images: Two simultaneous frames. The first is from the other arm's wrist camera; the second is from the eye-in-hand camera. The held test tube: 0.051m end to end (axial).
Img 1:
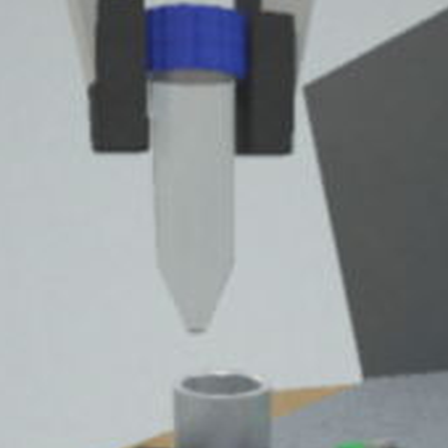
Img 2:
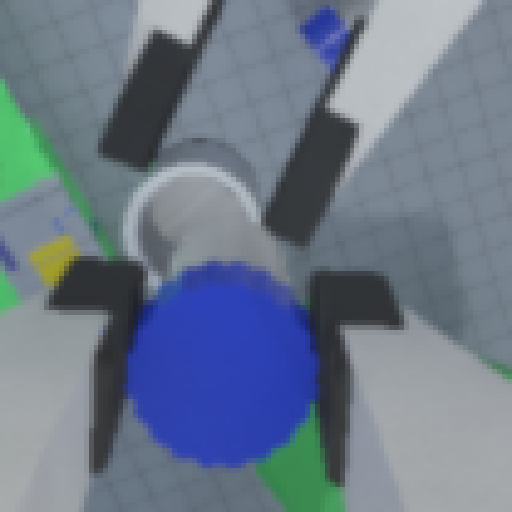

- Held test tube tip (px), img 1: (196, 331)
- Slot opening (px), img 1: (222, 382)
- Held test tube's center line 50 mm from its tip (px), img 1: (191, 21)
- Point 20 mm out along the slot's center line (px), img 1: (221, 276)
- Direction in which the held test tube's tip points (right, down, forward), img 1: [0.00, 0.95, 0.30]
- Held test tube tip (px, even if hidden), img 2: (229, 248)
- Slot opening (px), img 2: (192, 232)
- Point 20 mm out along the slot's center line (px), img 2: (186, 267)
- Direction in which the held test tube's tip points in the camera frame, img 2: [-0.01, -0.16, 0.99]
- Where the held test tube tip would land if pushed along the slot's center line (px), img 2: (230, 231)
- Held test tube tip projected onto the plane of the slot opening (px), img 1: (197, 385)

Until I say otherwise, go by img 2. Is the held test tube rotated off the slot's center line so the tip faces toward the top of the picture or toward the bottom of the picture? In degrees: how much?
0°

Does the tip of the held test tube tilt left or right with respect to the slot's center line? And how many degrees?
0°

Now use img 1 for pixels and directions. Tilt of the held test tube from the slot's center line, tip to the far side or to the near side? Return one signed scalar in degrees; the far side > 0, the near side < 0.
0
